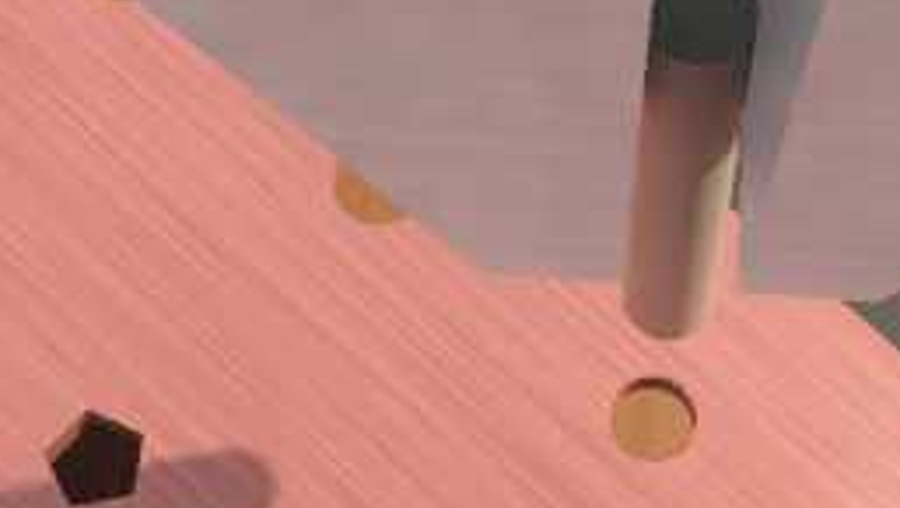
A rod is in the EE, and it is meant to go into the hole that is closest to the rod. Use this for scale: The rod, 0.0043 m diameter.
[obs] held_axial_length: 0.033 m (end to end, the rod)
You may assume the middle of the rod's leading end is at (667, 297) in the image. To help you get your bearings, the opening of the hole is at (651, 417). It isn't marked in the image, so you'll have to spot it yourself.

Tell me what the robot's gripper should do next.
It's lined up and straight, so slide it straight in.

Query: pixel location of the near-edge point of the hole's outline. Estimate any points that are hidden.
(646, 458)

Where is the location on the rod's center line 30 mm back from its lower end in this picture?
(697, 40)

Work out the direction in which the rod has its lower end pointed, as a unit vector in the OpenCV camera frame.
[0.02, 0.35, 0.94]

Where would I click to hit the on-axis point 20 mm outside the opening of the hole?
(667, 296)

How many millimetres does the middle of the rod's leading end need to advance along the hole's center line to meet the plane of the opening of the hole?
19.8 mm

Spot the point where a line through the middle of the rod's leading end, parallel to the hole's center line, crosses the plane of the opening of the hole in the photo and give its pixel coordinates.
(652, 417)
